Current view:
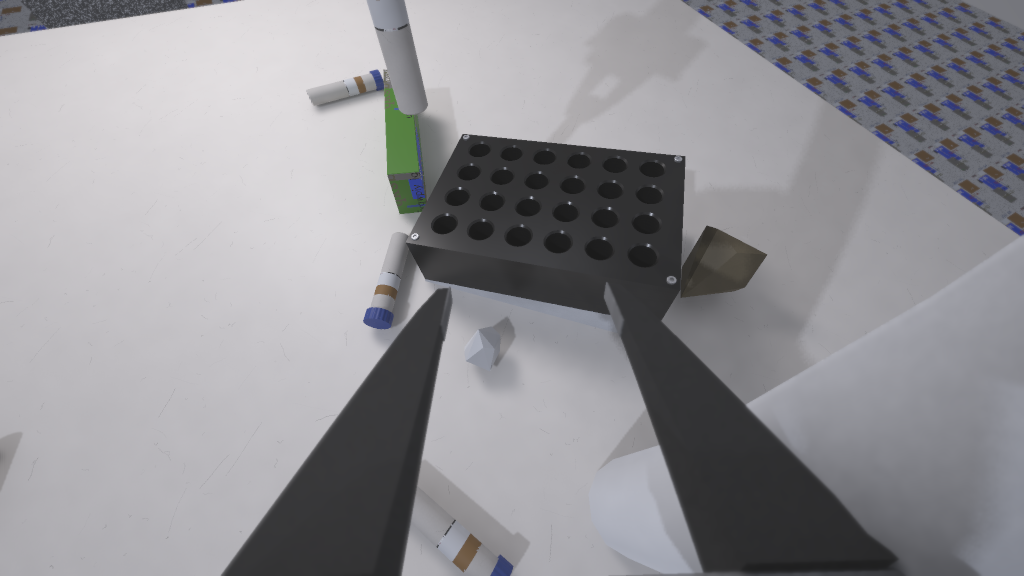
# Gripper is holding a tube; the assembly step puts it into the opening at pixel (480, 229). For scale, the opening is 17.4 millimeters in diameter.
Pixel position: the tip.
[413, 107]

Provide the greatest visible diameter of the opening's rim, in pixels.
24

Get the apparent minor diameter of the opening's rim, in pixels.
18

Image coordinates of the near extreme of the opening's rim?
[483, 238]

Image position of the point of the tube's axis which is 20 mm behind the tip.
[403, 69]

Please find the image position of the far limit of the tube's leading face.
[412, 101]

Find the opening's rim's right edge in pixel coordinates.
[492, 226]

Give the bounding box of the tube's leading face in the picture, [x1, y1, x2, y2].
[400, 101, 426, 115]

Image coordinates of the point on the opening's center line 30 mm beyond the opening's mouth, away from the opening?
[473, 198]

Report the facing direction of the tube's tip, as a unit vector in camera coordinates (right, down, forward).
[0.03, 0.56, 0.83]

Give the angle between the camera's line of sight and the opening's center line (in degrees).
42

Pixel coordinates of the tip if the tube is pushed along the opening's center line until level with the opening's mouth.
[447, 209]

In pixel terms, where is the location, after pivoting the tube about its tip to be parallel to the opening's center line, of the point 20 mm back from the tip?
[401, 70]

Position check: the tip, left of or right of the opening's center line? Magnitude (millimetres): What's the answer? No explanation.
19 mm left

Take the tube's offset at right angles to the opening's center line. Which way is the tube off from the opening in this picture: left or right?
left

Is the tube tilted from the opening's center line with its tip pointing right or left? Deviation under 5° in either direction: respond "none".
none

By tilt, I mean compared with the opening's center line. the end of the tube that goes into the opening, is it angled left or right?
left

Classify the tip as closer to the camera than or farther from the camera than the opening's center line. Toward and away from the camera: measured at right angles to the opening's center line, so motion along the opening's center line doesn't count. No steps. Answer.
Farther

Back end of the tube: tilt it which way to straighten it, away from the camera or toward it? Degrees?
Toward the camera, 2°

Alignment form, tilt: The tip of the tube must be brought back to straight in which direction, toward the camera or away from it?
The tip must be brought back 2° away from the camera.

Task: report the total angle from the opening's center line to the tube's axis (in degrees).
4
